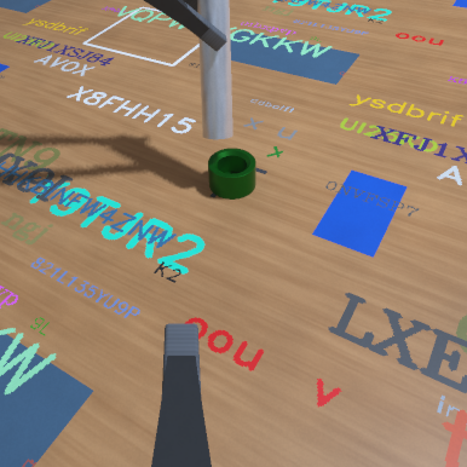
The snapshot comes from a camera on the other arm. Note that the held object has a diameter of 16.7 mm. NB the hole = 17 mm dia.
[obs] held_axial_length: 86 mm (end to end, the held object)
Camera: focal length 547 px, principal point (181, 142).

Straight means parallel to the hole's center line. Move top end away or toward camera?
toward
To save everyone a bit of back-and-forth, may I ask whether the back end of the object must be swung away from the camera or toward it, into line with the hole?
Toward
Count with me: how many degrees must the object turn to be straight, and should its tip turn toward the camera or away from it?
22.2 degrees, away from the camera.
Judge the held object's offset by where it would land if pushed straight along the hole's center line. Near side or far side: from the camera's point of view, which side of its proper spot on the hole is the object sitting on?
Far side
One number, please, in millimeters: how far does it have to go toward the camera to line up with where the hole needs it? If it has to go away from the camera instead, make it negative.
+2.7 mm
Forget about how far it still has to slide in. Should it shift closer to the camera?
Yes
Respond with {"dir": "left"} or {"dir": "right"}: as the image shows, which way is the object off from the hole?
{"dir": "left"}
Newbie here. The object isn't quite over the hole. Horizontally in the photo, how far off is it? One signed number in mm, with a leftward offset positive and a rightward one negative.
+7.2 mm
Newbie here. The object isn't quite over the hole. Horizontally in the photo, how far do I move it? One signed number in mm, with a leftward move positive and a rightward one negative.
-7.2 mm
